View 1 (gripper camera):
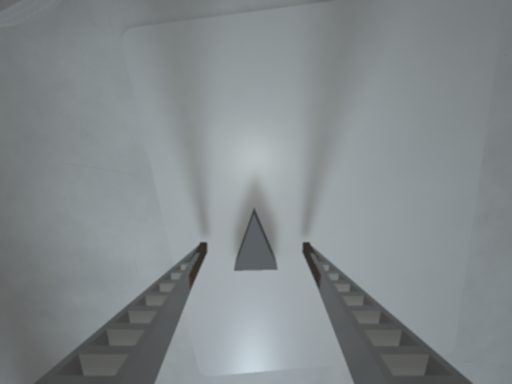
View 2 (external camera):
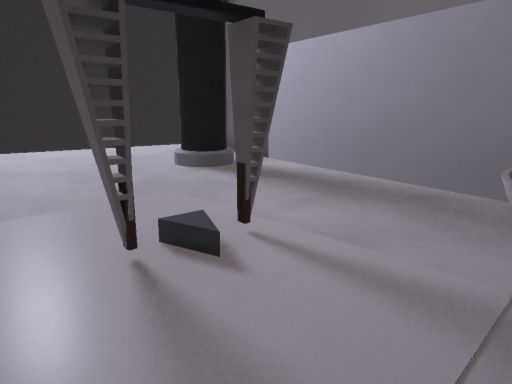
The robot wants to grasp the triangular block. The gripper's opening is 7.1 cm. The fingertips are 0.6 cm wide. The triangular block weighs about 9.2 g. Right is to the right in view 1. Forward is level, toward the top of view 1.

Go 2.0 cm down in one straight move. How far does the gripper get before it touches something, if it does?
About 0.6 cm
